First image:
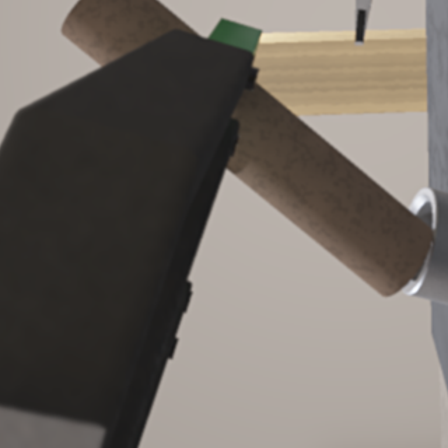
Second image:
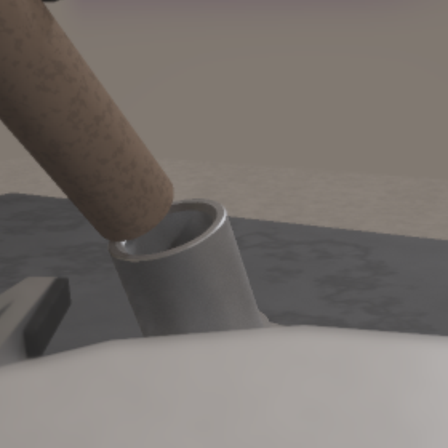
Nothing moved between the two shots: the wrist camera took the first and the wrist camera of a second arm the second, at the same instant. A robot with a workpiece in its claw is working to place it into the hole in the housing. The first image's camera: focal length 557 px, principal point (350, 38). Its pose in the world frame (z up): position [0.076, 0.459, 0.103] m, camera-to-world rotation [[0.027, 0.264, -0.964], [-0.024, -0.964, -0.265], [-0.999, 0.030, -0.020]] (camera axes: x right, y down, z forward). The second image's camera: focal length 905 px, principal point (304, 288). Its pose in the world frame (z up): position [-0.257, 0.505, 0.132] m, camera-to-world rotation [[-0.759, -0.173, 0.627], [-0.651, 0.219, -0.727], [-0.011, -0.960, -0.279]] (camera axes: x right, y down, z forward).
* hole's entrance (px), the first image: (415, 238)
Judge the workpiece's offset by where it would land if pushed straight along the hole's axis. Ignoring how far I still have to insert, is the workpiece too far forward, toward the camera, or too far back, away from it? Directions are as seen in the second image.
It's too far back.
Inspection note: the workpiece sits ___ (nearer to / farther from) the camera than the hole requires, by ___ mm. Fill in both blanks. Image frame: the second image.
Farther from, 10 mm
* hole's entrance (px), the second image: (166, 227)
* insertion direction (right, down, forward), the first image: [0.95, 0.29, 0.12]
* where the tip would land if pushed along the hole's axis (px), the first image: (421, 264)
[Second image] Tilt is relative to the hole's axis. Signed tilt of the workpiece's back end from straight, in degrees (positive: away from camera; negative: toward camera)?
-20°
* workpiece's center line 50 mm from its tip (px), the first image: (275, 152)
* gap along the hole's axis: 5 mm
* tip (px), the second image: (134, 205)
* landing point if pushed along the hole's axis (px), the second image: (140, 221)
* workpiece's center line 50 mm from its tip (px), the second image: (27, 71)
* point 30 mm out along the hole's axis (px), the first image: (324, 214)
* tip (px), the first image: (405, 260)
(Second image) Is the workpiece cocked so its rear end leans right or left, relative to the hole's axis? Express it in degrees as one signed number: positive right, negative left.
-13
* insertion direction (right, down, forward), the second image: [0.24, 0.83, 0.50]
